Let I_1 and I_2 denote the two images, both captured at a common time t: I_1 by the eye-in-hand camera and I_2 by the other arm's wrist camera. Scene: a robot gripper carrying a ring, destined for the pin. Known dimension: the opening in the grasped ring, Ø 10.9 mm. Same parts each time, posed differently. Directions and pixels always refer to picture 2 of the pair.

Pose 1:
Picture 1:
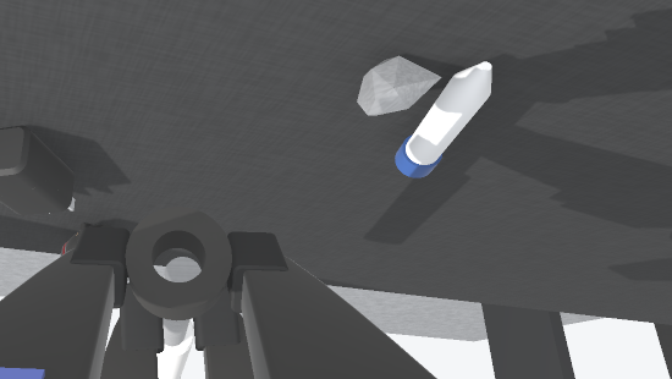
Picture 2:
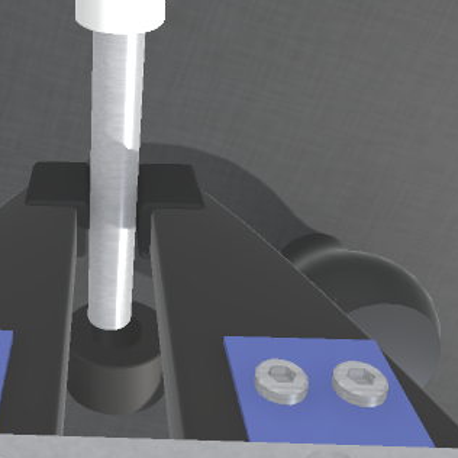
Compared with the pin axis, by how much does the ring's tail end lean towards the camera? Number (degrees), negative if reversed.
2
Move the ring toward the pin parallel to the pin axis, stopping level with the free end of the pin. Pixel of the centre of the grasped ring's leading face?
[116, 316]

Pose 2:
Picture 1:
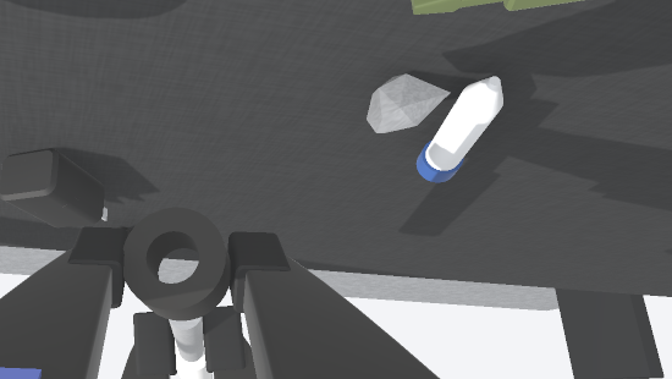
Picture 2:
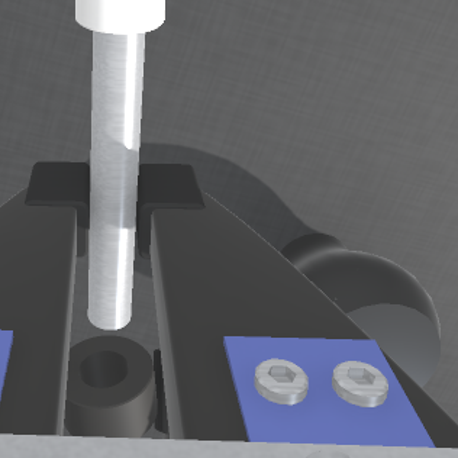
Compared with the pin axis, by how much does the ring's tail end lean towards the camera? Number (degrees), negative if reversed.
-1
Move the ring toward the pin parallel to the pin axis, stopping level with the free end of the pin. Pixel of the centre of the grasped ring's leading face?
[105, 299]

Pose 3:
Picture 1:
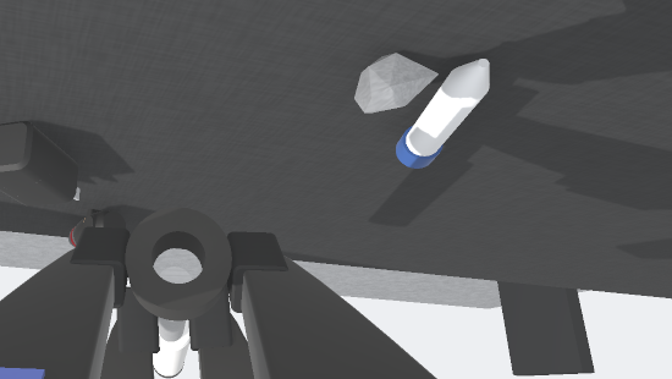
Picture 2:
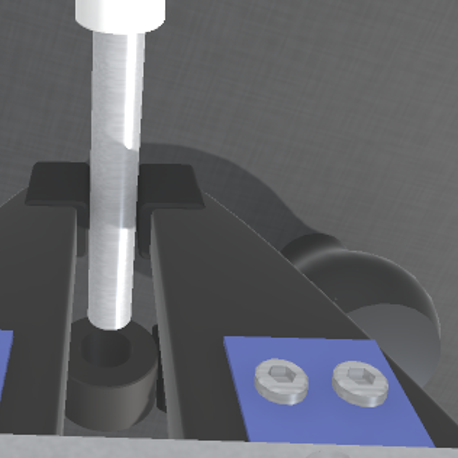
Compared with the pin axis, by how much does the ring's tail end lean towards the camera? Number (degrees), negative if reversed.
0
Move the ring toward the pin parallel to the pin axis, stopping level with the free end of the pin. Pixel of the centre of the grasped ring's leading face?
[107, 313]

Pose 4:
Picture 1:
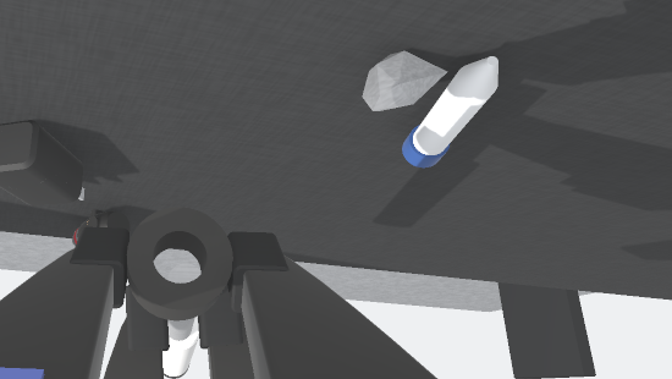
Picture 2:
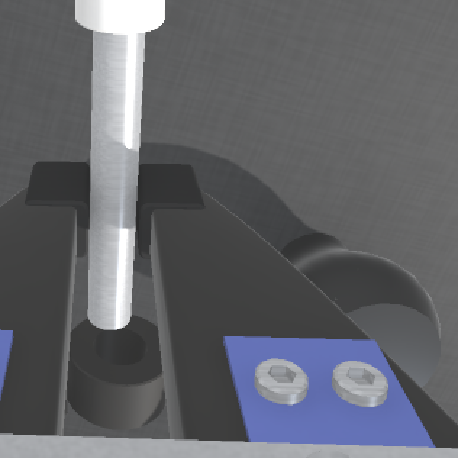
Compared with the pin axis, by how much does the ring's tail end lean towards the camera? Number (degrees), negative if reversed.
0
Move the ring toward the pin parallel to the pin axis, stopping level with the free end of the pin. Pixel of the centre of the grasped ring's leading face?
[121, 315]

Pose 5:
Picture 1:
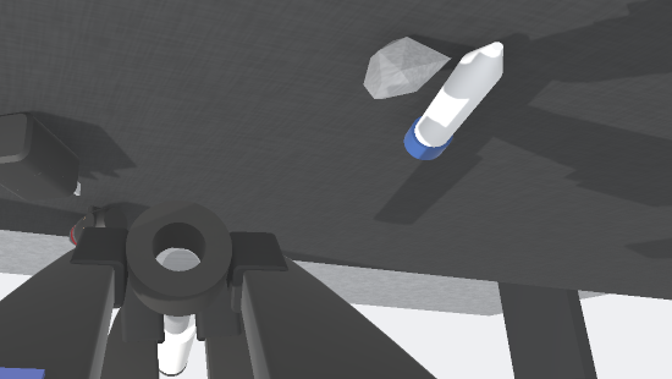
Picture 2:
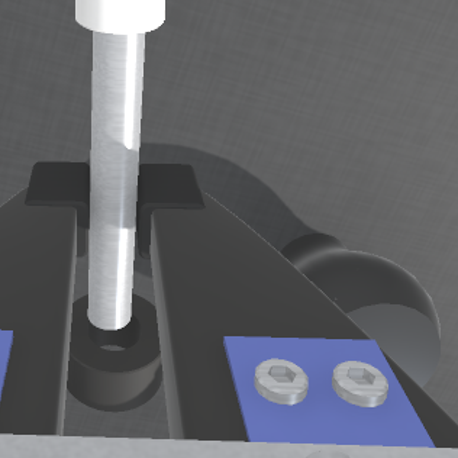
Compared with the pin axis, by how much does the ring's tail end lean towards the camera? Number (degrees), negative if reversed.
-8
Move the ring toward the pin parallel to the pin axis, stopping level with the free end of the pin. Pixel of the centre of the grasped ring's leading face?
[114, 319]

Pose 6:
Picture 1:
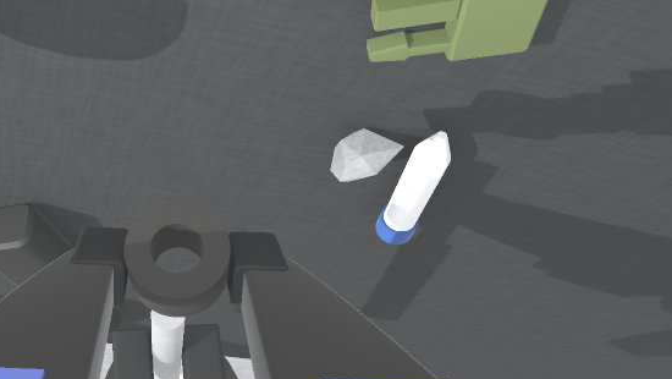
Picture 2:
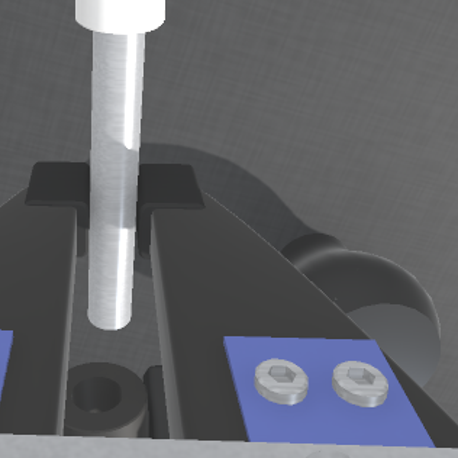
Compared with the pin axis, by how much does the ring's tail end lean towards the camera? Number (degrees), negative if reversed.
5
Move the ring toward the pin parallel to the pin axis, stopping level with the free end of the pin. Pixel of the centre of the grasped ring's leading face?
[99, 313]
